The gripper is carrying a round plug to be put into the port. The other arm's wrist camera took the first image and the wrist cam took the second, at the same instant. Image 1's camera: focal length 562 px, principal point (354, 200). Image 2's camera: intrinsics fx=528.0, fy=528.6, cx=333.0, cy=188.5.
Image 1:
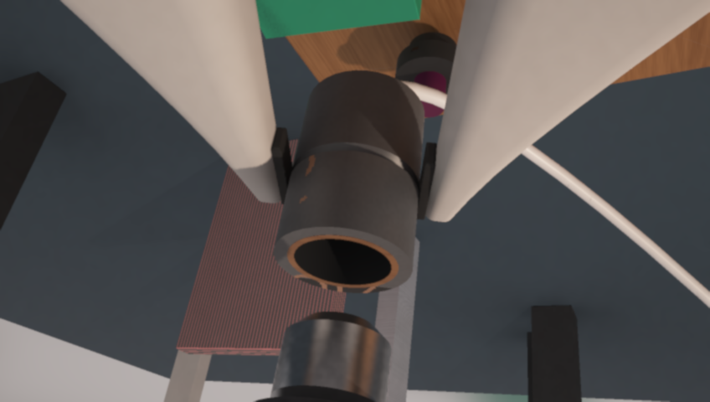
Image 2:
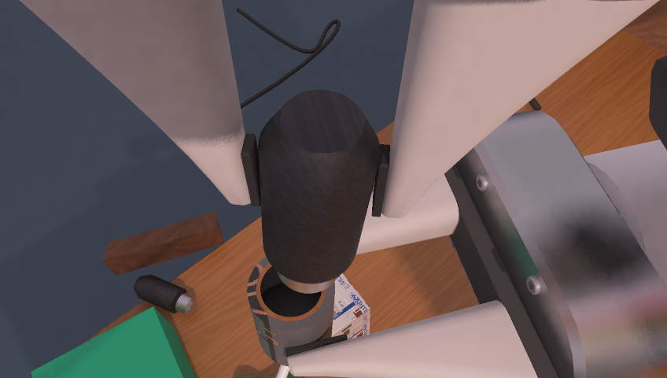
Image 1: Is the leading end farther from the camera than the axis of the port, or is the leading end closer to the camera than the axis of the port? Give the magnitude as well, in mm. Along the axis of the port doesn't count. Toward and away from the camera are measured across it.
closer, 5 mm
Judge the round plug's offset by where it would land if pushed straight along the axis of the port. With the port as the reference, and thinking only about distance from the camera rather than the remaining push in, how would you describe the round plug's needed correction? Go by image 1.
Further from the camera
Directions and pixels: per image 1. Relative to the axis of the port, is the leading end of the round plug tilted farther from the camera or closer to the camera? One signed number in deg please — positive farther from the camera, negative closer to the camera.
3
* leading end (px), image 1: (339, 328)
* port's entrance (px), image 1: (342, 263)
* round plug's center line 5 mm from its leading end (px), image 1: (334, 360)
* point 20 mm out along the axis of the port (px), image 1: (324, 381)
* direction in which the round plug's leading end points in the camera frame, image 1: [0.13, -0.80, 0.59]
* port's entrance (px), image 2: (291, 287)
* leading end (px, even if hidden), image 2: (307, 267)
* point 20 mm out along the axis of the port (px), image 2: (288, 253)
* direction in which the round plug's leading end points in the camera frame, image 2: [-0.08, 0.57, 0.82]
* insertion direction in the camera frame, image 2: [-0.03, 0.56, 0.83]
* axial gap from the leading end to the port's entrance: 13 mm
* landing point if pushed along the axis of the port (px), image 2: (308, 288)
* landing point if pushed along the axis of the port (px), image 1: (350, 251)
